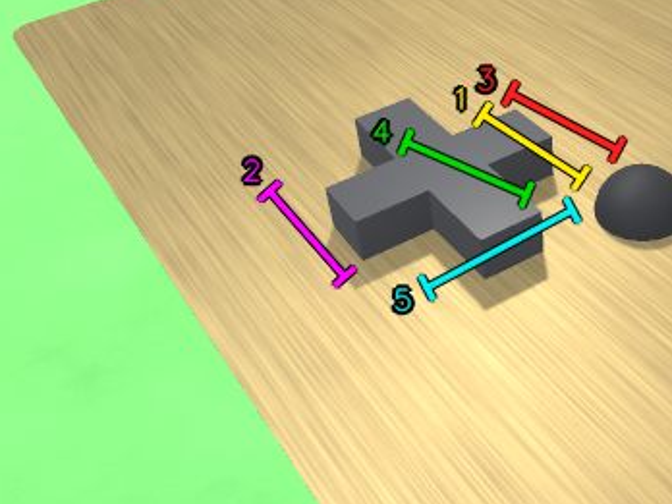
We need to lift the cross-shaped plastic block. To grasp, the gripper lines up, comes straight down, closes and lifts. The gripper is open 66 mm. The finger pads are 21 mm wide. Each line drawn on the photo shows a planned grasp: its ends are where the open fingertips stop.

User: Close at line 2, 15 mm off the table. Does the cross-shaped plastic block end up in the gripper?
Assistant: No
